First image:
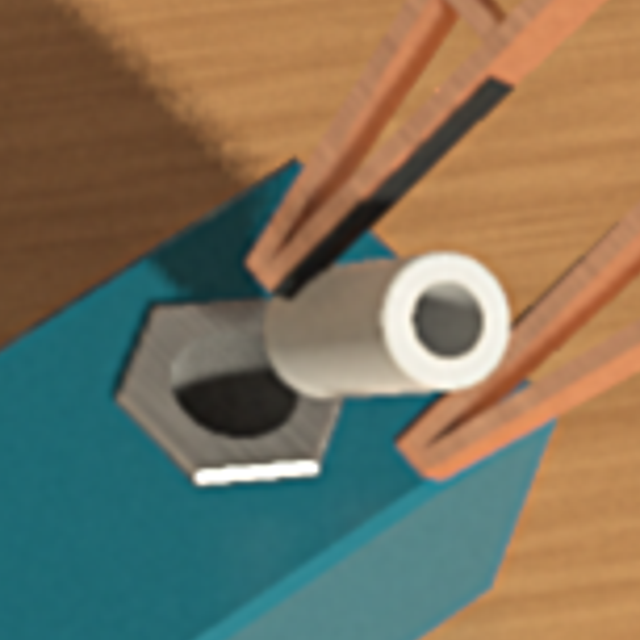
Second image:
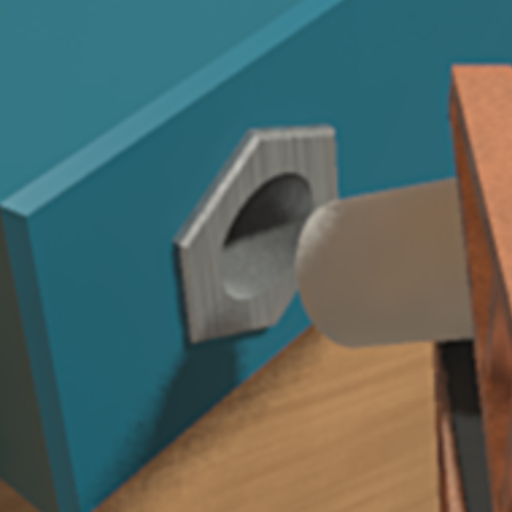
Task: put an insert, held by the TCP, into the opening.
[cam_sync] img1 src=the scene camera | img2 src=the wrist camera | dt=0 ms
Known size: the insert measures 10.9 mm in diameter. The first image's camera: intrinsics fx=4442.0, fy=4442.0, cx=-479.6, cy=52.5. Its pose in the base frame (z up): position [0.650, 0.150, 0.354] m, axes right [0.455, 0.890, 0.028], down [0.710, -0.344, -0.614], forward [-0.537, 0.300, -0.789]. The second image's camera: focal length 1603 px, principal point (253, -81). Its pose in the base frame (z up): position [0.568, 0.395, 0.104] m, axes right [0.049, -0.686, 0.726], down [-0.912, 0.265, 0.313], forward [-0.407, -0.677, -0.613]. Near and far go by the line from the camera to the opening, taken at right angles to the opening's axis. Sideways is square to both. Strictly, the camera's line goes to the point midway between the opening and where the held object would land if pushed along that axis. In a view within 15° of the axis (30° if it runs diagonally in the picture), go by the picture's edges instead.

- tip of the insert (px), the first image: (323, 332)
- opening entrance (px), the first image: (235, 385)
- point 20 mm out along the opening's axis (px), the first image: (272, 252)
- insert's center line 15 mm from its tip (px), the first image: (399, 325)
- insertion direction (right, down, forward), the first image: [-0.03, 0.61, 0.79]
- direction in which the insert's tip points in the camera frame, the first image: [-0.24, 0.10, 0.97]
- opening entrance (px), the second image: (267, 235)
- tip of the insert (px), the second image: (349, 273)
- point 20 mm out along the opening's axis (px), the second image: (464, 352)
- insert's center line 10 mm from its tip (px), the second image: (449, 259)
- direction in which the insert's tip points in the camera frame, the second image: [-0.66, 0.26, 0.71]
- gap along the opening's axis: 11.6 mm
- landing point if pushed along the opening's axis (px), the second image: (237, 207)
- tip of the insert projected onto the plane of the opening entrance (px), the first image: (300, 408)
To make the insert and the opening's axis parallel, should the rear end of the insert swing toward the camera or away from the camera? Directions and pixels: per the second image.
away
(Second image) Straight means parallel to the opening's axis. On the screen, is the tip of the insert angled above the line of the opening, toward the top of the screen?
No
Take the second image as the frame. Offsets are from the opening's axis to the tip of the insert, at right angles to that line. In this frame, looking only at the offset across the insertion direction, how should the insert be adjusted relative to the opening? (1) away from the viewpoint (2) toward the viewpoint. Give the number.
1
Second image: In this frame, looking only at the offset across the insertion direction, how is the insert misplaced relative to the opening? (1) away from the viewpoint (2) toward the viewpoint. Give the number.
2
